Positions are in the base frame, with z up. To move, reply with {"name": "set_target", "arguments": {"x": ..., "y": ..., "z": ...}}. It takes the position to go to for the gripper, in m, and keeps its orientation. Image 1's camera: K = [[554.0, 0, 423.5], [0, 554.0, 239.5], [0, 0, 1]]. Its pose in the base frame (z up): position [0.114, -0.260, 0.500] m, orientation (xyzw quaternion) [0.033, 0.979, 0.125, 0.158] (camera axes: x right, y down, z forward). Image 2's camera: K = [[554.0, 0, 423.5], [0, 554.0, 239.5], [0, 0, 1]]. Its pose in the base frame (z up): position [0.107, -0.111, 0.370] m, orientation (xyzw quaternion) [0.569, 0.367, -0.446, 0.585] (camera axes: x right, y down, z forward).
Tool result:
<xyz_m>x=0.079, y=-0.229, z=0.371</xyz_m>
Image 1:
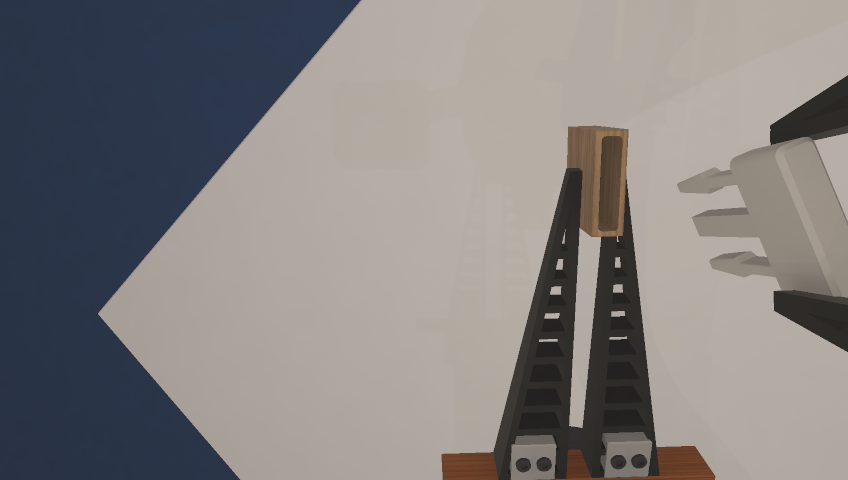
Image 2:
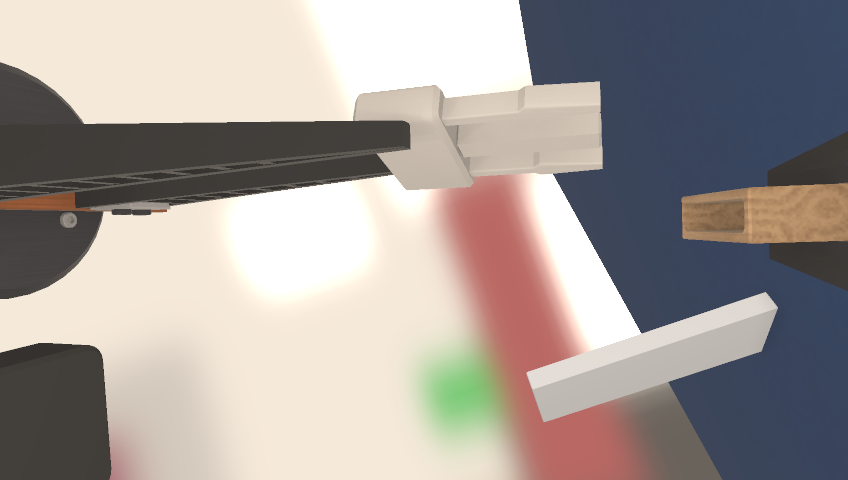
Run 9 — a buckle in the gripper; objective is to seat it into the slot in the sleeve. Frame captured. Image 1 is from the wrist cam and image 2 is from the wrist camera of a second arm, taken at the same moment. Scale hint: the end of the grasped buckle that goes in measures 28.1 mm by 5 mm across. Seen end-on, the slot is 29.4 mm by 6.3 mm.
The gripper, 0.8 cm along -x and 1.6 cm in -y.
{"name": "set_target", "arguments": {"x": 0.071, "y": -0.245, "z": 0.371}}
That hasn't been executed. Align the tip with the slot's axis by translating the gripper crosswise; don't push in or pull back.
{"name": "set_target", "arguments": {"x": 0.095, "y": -0.238, "z": 0.376}}
